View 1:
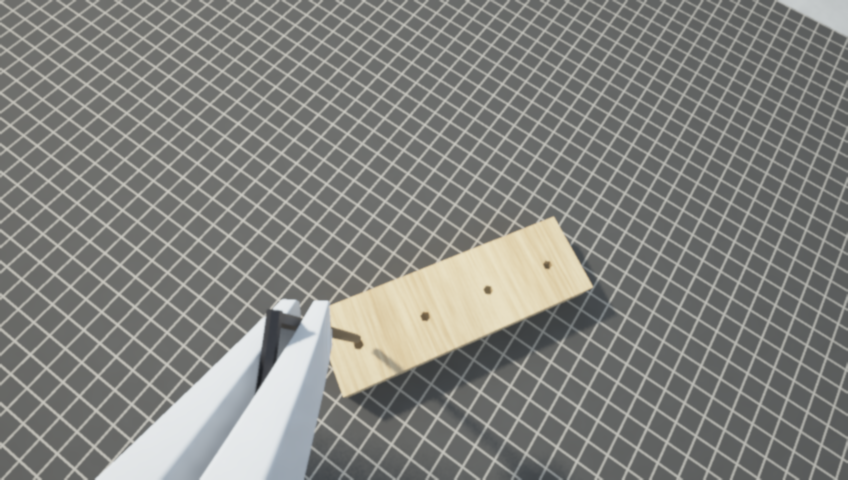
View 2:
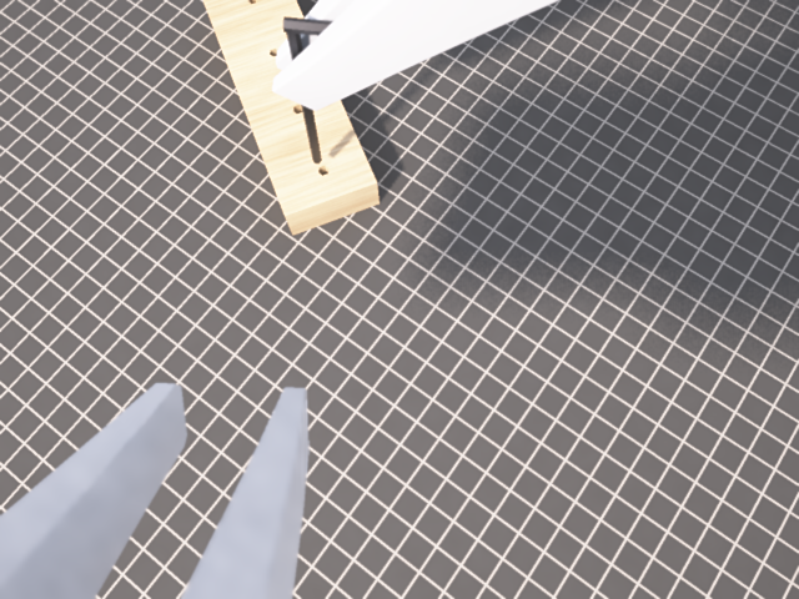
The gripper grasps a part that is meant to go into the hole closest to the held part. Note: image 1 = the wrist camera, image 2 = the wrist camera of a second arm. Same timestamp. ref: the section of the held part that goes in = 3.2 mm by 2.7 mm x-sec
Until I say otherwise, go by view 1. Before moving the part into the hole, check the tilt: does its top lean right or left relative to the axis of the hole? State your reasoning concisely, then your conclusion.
Tip at [357, 338]
50 mm back along its center line: [309, 326]
If it were straight, that would be at [341, 310]
The difference has a component of 31.9 px left
At about 4.2 px/mm, that's 31.9 / 4.2 = 7.6 mm
Its top leans asin(7.6 / 50) = 9° that way, so its tip points right
Final answer: Left
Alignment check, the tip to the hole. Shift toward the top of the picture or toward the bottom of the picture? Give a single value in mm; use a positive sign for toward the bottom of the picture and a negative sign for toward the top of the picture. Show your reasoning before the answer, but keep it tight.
Tip at [357, 338], hole at [358, 344]
Gap along the axis ≈ 6.4 mm
Pushed straight in, it lands at [358, 341]
Its miss has a component of 3.4 px toward the top of the picture
Scale that way ≈ 2.85 px/mm
Offset = 3.4 / 2.85 = 1.2 mm
Final answer: 1.2
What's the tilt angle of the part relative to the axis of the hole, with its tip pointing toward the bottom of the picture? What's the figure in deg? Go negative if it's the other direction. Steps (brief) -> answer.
Tip at [357, 338]
50 mm back along its center line: [309, 326]
If it were straight, that would be at [341, 310]
The difference has a component of 15.9 px toward the bottom of the picture
At about 4.16 px/mm, that's 15.9 / 4.16 = 3.8 mm
Its top leans asin(3.8 / 50) = 4° that way, so its tip points toward the top of the picture
Final answer: -4
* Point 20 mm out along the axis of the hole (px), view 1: [354, 336]
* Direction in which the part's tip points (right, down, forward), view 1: [0.09, 0.27, 0.96]
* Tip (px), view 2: [317, 160]
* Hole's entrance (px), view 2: [323, 170]
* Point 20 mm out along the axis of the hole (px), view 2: [314, 135]
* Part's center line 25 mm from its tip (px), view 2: [310, 124]
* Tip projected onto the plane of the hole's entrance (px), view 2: [320, 170]
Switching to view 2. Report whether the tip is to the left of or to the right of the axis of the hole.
Left
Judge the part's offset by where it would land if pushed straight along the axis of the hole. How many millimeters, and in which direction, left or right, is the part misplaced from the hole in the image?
1.2 mm, left
